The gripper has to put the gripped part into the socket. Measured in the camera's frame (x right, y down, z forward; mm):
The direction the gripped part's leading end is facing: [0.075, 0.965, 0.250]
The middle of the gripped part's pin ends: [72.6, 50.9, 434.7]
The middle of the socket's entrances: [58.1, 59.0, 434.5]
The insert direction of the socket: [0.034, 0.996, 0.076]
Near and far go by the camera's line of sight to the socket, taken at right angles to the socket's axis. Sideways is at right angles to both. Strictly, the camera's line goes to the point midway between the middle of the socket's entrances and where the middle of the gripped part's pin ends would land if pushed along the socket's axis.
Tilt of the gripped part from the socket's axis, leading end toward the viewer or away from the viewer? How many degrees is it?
away, 10.4°
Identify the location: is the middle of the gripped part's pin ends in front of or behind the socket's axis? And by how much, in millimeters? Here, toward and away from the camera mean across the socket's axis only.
behind, 2.9 mm
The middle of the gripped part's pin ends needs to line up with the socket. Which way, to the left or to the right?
left
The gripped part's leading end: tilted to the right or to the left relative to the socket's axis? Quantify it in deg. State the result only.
right, 0.9°
